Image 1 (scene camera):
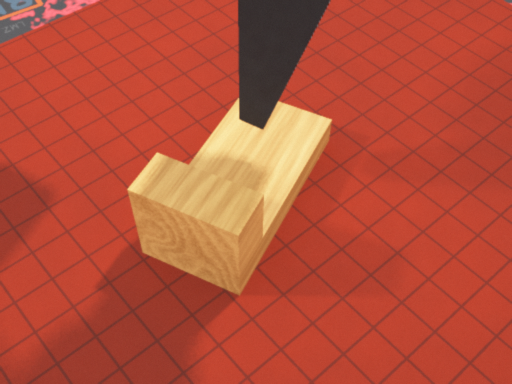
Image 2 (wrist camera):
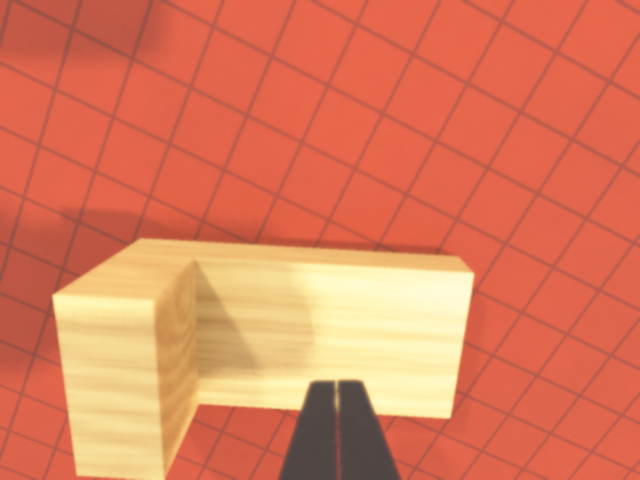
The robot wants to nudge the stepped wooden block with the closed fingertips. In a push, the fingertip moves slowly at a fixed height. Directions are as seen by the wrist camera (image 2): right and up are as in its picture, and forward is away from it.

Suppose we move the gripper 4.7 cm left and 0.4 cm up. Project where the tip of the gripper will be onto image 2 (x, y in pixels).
[128, 373]

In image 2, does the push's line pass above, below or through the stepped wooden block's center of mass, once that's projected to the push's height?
Through it

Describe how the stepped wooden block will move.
It slides along with almost no turn.

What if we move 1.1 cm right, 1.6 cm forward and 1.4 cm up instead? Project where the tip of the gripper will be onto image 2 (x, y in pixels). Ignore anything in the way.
[375, 317]

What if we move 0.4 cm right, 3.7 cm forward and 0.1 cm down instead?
[344, 352]

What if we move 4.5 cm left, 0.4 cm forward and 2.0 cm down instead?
[146, 473]

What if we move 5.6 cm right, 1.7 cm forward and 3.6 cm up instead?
[547, 233]
